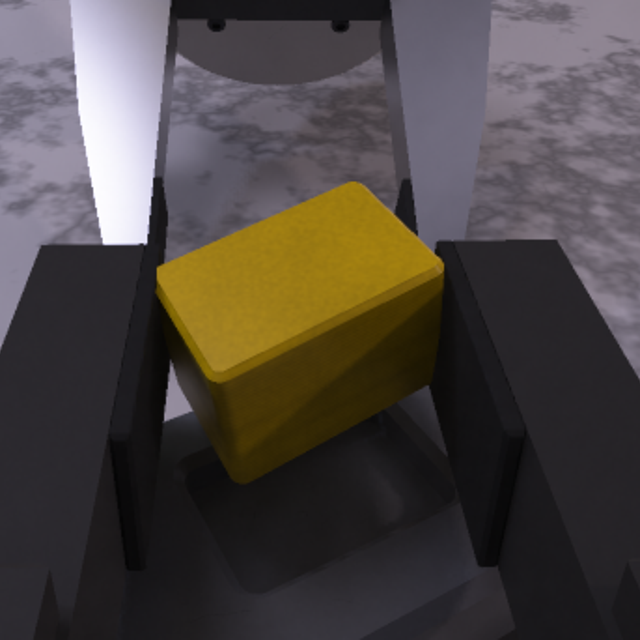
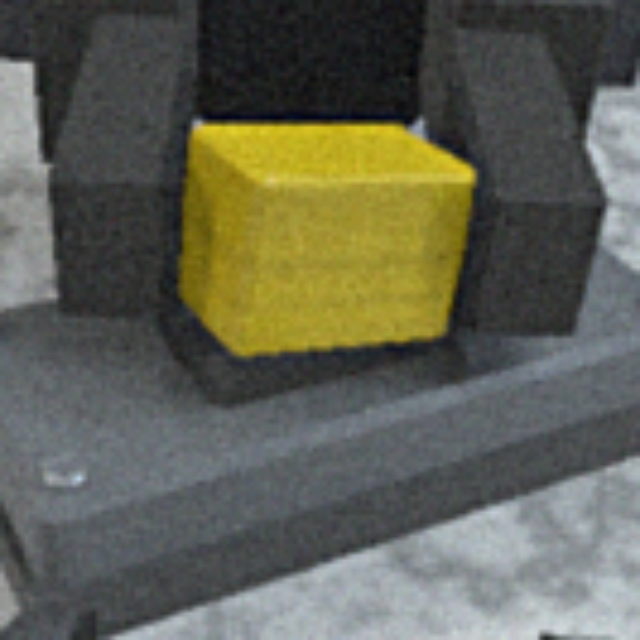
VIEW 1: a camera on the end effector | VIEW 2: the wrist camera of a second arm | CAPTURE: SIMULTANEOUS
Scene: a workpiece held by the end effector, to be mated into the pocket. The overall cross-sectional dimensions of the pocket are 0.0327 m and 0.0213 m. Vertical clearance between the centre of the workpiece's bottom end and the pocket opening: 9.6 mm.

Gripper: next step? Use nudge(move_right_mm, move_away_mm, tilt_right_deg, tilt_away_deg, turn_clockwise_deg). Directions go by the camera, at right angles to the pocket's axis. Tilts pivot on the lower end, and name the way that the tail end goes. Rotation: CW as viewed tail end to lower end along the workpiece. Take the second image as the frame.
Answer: nudge(-2.0, 8.9, -5, -11, 0)
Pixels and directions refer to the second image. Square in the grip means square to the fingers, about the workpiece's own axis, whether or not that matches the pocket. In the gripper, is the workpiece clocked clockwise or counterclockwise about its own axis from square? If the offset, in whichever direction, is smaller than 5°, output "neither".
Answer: counterclockwise
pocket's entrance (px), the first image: [319, 478]
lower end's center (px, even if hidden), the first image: [305, 379]
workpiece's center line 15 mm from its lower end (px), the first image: [297, 308]
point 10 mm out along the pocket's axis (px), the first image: [321, 424]
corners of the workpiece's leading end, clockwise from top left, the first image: [181, 380], [359, 292], [435, 378], [240, 484]
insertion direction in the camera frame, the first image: [0.01, 0.87, 0.50]
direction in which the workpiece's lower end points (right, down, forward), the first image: [0.11, 0.75, 0.65]
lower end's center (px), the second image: [307, 314]
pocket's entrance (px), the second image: [291, 332]
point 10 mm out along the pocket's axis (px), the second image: [295, 274]
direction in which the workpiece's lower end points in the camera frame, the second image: [-0.15, 0.87, 0.47]
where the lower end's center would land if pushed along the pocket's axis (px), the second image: [303, 371]
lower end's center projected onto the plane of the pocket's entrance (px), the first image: [304, 428]
